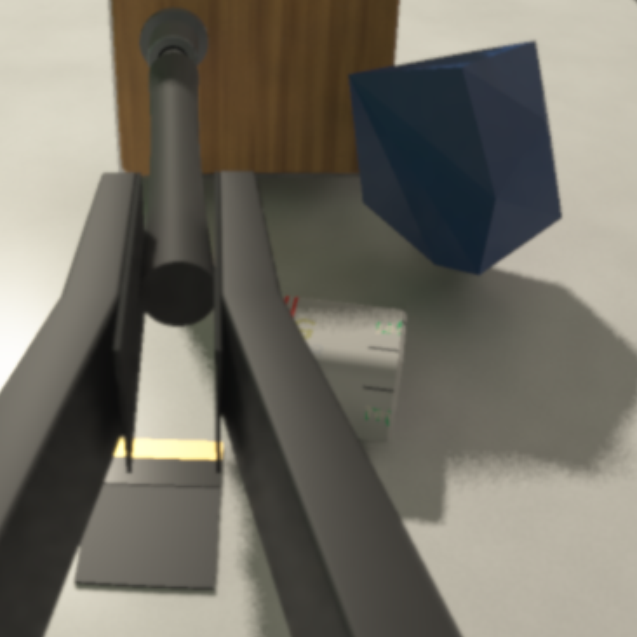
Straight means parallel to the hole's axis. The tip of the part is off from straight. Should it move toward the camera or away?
toward
